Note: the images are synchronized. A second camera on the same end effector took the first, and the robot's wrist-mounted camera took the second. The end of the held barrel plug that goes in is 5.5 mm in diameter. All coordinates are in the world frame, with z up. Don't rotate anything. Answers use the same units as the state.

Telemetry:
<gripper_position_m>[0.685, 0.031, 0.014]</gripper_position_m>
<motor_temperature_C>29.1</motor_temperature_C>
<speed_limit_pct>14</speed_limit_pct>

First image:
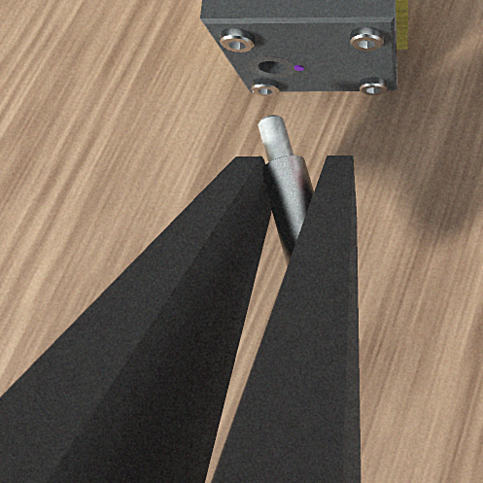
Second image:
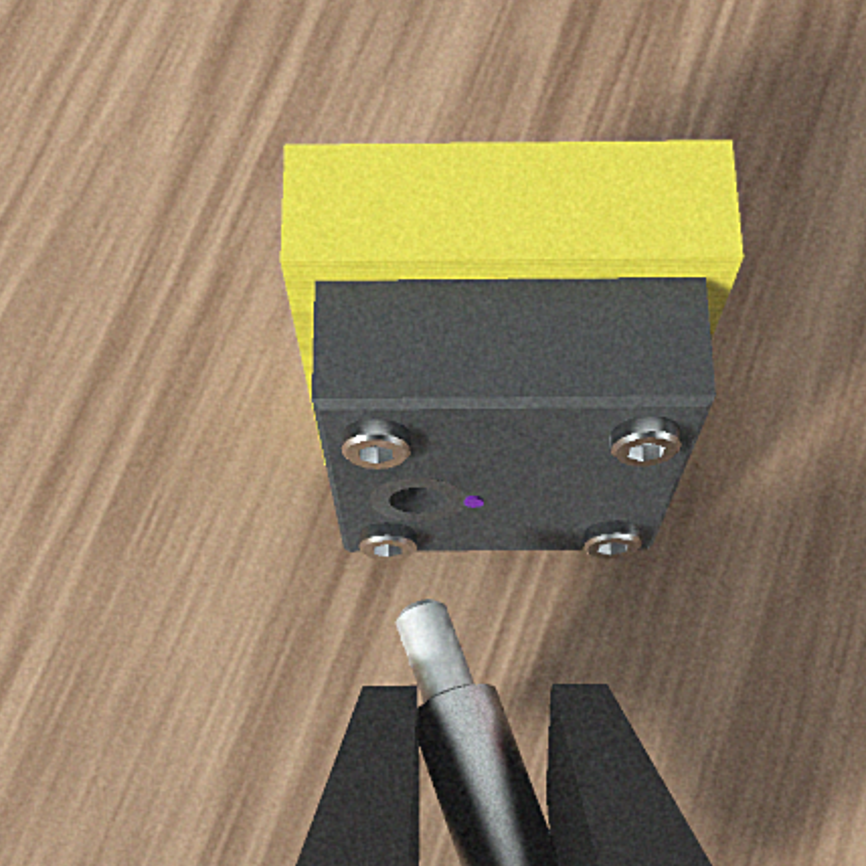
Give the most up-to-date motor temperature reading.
29.1 C
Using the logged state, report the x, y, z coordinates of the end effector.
[0.685, 0.031, 0.014]
